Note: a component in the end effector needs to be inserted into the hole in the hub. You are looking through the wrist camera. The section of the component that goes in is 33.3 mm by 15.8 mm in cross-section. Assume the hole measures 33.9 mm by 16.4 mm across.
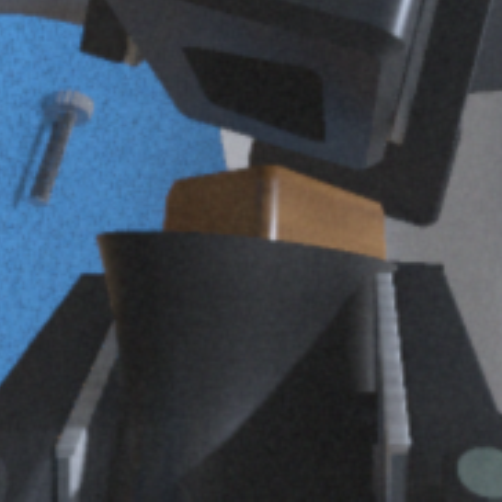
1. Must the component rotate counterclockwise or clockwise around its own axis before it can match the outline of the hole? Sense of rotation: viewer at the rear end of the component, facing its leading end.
clockwise

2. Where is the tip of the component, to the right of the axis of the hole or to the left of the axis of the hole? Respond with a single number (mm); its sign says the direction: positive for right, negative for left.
5.6

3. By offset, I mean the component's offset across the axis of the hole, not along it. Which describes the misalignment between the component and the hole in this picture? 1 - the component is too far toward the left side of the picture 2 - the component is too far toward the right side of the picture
2
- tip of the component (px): (277, 191)
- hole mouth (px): (259, 95)
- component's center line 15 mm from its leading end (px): (270, 341)
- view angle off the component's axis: 82 degrees
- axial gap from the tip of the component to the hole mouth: 9.2 mm
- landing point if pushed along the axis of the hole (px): (301, 114)
